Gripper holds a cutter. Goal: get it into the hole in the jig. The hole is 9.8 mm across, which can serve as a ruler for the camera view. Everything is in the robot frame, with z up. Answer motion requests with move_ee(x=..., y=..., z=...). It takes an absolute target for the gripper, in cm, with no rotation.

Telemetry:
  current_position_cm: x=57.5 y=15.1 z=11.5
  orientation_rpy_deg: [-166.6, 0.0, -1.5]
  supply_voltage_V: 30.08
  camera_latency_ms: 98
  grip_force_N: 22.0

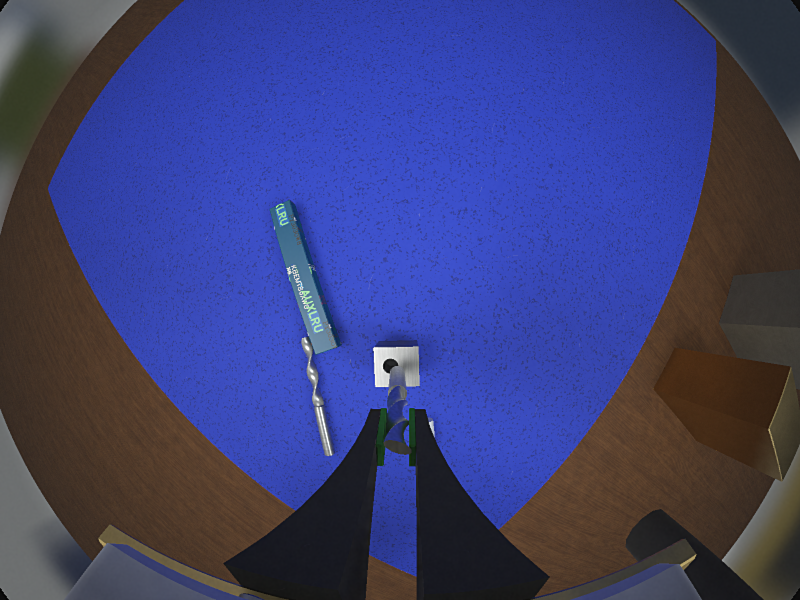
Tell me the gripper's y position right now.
15.1 cm
